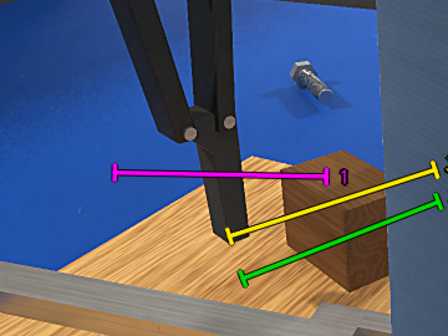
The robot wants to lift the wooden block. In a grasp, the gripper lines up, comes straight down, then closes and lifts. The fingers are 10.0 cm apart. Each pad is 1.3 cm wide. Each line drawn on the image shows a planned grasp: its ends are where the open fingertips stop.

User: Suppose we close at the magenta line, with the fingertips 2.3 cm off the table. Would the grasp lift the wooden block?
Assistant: No.
